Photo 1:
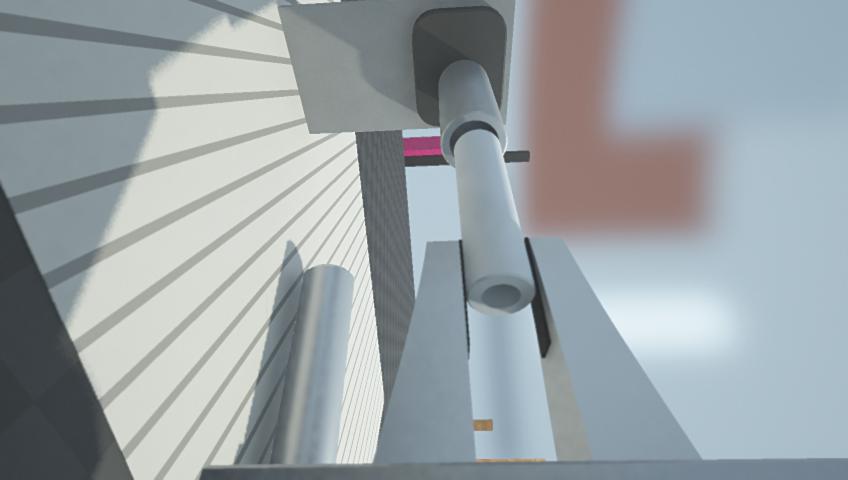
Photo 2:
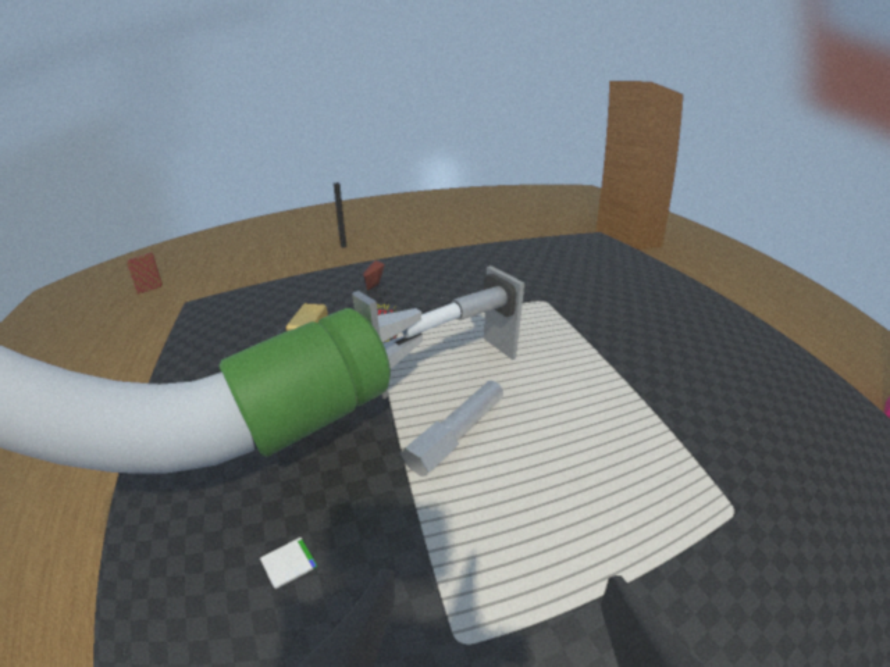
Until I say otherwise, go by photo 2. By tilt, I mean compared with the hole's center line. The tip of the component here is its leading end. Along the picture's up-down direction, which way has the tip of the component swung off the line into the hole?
Upward
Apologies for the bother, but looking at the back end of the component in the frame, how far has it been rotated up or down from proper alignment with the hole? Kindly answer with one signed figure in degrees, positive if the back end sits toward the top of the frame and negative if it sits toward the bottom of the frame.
-2.5°
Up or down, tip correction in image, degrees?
Down 2.5°
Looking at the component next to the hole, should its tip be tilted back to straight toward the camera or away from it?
Its tip should be tilted back toward the camera.
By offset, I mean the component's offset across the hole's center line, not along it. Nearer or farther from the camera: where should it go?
farther
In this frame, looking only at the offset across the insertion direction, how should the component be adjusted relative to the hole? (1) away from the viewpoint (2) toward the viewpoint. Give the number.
1
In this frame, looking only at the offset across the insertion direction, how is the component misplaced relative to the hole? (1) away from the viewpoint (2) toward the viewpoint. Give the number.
2
